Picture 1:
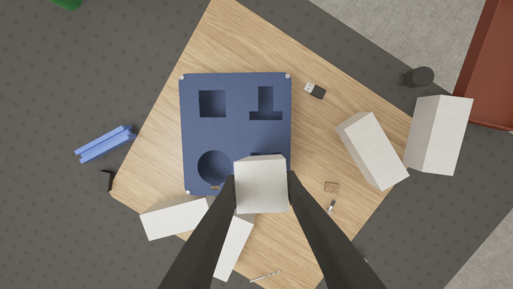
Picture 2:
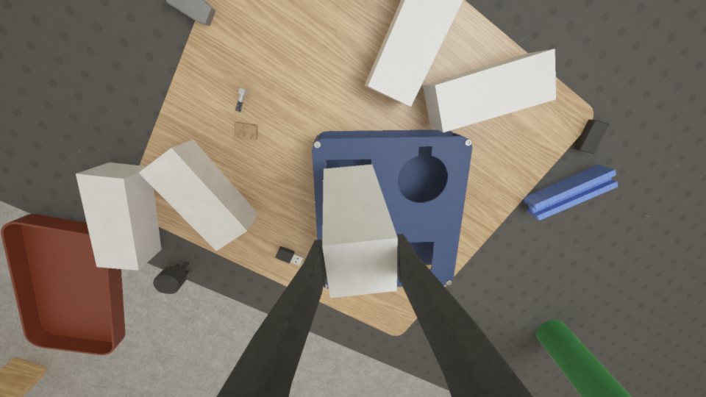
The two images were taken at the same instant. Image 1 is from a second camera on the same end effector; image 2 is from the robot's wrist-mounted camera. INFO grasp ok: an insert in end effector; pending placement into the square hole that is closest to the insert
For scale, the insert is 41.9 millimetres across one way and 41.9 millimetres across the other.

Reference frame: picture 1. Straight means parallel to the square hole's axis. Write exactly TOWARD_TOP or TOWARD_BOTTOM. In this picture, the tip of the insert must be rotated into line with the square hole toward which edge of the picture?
TOWARD_TOP
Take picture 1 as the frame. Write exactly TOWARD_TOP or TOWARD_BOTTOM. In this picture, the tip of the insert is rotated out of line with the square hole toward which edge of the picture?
TOWARD_BOTTOM
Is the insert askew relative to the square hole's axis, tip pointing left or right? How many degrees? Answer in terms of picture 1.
right, 3 deg
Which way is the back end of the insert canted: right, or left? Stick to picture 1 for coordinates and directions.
It's canted left.
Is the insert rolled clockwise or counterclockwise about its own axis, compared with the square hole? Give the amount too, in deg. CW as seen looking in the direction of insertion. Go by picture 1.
counterclockwise, 4 deg
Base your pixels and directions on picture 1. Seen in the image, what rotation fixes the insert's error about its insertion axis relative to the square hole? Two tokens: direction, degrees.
clockwise 4
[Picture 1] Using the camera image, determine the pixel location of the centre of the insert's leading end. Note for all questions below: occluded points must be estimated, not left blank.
(265,171)
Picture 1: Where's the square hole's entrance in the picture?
(265,167)
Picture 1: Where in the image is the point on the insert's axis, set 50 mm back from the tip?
(264,177)
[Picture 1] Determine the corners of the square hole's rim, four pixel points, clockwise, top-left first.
(250,152), (281,152), (281,182), (250,182)
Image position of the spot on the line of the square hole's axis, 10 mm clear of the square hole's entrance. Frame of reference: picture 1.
(265,169)
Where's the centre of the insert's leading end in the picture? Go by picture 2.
(349,188)
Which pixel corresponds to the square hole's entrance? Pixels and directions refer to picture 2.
(349,181)
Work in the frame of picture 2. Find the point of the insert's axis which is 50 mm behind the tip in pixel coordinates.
(354,219)
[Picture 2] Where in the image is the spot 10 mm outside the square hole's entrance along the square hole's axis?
(349,184)
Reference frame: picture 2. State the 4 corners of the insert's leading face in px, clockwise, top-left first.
(323,168), (372,164), (373,205), (328,210)
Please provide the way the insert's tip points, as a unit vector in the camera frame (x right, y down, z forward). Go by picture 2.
[-0.08, -0.50, 0.86]
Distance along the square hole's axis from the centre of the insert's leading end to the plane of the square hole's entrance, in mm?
Hard to tell at this size: probably 7 to 37 mm. A closer look would help.
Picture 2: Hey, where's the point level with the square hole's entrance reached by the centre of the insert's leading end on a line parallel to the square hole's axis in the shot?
(349,181)
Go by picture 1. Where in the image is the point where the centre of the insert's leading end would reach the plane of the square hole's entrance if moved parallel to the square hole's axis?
(265,167)
